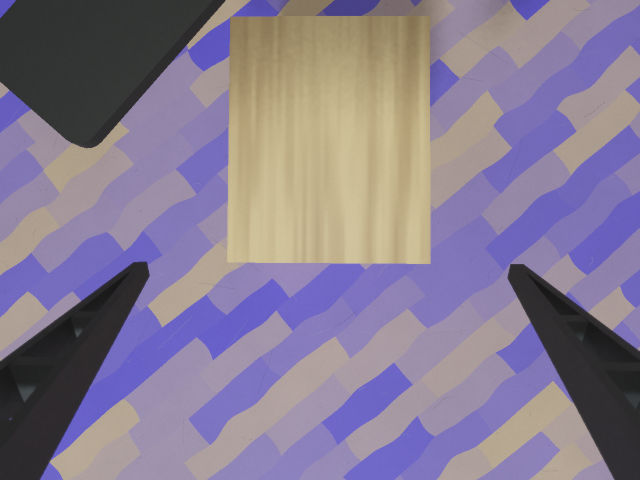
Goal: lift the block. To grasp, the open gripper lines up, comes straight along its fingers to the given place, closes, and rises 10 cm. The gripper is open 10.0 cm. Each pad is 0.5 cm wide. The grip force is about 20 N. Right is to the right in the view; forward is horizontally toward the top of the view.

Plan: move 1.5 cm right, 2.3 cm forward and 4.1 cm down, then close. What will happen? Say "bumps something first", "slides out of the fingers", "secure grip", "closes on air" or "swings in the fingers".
secure grip
